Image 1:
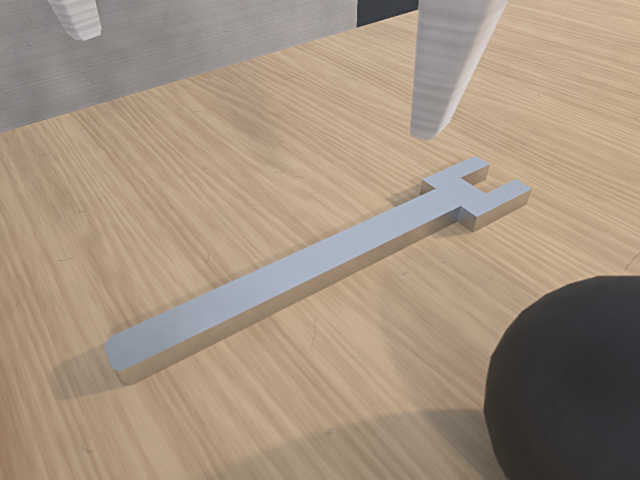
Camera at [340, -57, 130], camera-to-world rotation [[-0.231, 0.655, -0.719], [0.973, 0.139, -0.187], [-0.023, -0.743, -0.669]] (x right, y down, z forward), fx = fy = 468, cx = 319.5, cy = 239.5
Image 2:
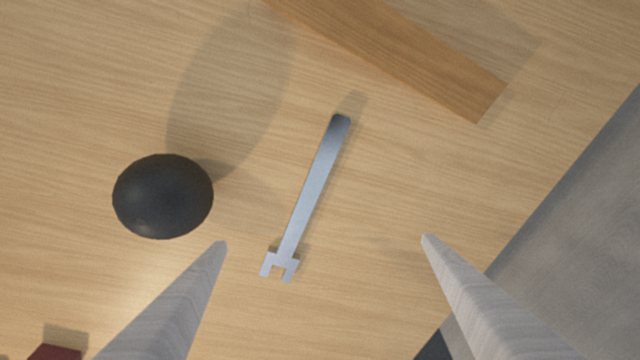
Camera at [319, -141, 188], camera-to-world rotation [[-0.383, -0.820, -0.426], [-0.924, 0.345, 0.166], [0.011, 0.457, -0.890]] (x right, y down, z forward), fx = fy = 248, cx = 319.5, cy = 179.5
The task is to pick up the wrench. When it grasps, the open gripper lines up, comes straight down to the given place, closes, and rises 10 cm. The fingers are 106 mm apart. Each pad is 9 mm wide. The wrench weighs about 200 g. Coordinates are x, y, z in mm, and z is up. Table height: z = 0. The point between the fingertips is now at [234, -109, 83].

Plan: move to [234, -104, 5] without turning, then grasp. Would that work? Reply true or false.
false

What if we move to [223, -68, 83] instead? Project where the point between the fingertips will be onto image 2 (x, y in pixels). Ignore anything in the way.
[266, 275]

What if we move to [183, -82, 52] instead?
[315, 272]

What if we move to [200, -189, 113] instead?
[522, 287]

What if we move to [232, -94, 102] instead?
[298, 280]

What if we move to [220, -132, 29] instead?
[358, 195]

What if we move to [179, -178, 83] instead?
[467, 272]

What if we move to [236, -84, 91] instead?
[279, 263]

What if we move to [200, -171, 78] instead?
[444, 245]
